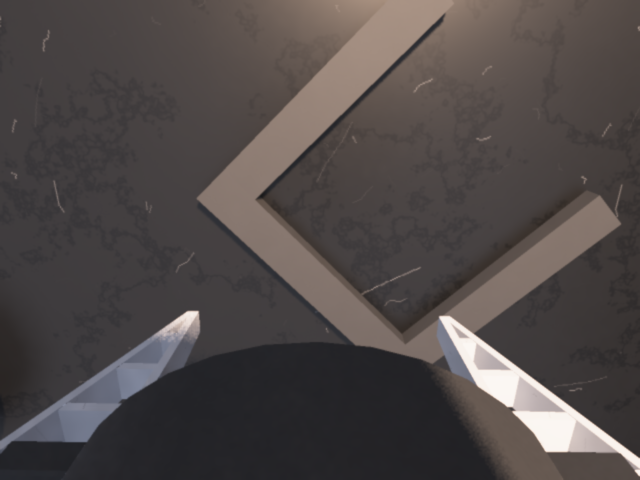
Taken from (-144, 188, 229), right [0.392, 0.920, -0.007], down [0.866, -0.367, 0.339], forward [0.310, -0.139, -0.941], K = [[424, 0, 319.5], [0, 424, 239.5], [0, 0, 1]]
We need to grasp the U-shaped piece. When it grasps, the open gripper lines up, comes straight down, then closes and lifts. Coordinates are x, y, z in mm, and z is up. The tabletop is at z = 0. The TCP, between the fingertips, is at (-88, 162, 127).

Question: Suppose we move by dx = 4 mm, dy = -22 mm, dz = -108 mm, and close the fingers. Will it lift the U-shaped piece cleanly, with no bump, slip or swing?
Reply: No.

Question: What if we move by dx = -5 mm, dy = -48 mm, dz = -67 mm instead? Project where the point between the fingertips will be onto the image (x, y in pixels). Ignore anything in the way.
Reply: (215, 271)

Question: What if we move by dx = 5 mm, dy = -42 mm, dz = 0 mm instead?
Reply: (192, 386)
